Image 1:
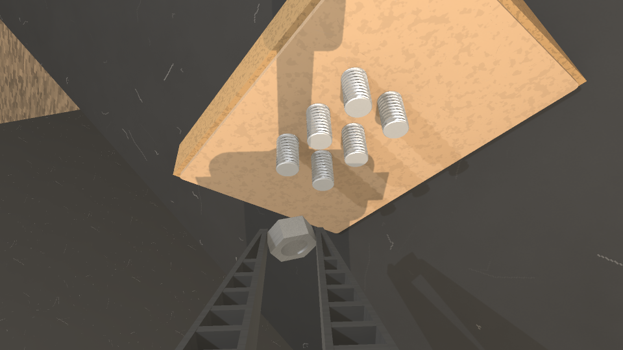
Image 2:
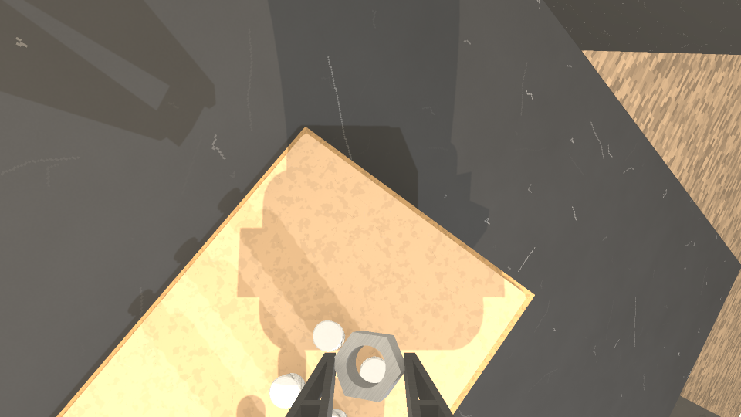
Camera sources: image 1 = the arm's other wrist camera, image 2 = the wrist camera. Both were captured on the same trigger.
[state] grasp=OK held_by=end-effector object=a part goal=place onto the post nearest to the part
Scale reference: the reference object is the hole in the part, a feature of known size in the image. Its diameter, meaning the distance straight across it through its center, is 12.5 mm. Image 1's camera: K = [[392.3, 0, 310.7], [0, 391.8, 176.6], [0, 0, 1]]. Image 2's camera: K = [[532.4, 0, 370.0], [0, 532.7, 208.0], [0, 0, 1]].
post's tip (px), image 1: (287, 169)
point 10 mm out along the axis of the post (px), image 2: (374, 375)
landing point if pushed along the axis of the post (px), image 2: (373, 359)
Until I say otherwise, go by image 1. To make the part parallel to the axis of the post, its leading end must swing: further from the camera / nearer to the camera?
nearer
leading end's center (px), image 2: (374, 362)
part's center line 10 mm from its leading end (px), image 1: (294, 247)
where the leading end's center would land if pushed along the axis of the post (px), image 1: (288, 175)
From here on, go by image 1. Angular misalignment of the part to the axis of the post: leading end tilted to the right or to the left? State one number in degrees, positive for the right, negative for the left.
-15
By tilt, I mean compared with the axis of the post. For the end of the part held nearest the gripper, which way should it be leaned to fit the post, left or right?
left
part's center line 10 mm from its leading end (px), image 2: (365, 366)
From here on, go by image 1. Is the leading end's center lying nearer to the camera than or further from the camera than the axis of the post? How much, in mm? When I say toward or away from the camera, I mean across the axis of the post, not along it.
5.0 mm further
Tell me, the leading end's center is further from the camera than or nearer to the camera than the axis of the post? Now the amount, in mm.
5.0 mm further
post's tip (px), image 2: (374, 373)
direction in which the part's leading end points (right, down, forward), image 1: [-0.29, -0.72, 0.62]
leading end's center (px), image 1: (288, 229)
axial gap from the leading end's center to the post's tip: 31.0 mm
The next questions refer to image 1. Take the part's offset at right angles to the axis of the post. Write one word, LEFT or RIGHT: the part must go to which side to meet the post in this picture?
LEFT
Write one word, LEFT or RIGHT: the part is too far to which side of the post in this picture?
RIGHT
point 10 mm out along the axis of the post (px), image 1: (287, 186)
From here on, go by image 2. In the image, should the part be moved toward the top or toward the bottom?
Bottom
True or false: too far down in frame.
False
